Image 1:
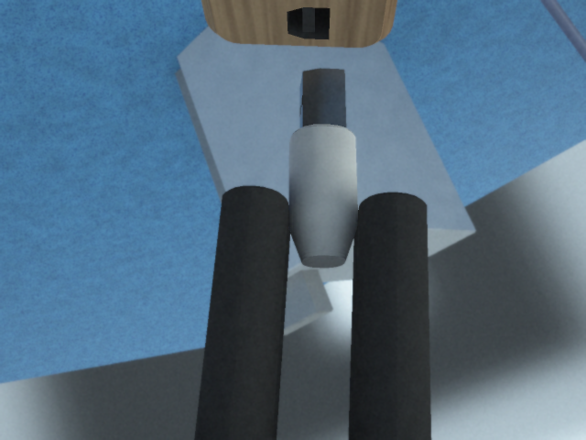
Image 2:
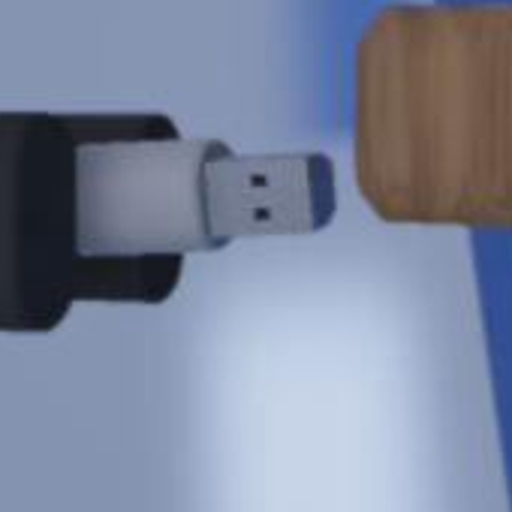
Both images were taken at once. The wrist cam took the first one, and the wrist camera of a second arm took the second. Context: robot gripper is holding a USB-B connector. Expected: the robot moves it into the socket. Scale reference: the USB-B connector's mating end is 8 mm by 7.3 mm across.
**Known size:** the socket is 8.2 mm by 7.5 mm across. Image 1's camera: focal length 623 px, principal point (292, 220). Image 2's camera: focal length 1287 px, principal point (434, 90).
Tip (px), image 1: (321, 79)
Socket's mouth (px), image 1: (308, 23)
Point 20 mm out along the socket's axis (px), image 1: (301, 120)
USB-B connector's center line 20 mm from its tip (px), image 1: (322, 182)
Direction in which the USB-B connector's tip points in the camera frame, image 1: [0.00, -0.94, 0.33]
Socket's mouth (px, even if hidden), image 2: (402, 137)
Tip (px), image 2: (323, 189)
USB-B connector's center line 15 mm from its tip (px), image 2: (195, 195)
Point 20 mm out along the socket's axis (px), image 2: (233, 134)
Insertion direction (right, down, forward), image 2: [0.94, 0.00, -0.33]
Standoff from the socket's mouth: 0.0078 m
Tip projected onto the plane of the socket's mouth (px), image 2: (392, 191)
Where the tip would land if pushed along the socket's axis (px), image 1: (323, 44)
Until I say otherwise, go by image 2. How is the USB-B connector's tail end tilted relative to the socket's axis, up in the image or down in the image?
Down
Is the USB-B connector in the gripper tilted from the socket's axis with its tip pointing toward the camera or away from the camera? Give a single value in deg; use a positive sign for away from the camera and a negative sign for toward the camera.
+3
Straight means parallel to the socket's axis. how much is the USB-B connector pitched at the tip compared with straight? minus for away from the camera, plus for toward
-3°
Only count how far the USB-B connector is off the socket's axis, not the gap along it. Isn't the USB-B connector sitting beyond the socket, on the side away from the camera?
No
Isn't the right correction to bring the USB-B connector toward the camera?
No
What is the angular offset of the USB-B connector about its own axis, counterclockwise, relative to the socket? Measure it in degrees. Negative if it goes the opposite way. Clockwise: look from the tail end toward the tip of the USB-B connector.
-6
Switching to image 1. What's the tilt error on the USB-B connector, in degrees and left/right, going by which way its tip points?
3° left
